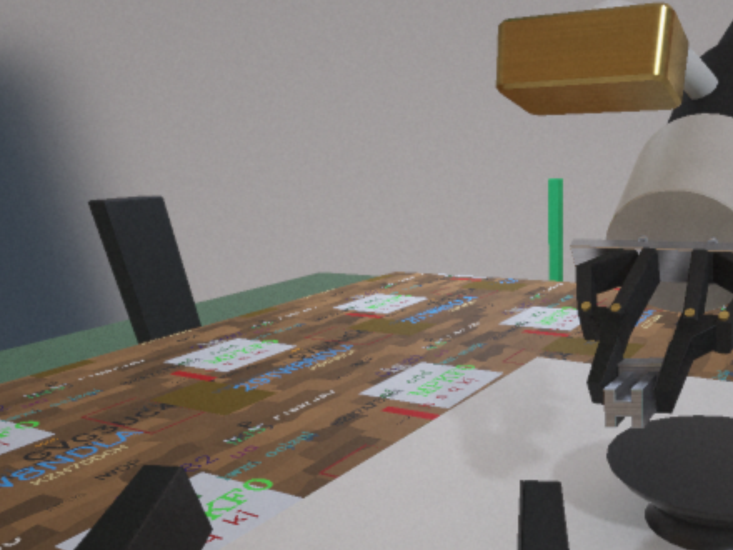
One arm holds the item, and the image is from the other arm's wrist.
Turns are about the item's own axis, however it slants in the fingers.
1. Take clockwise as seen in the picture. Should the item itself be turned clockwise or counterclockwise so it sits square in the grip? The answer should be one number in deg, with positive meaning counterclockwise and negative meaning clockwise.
-6.2
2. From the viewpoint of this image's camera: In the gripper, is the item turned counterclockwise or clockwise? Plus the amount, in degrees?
6.2 degrees counterclockwise
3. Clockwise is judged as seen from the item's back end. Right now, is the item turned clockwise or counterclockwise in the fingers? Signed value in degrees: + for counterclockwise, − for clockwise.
-6.2
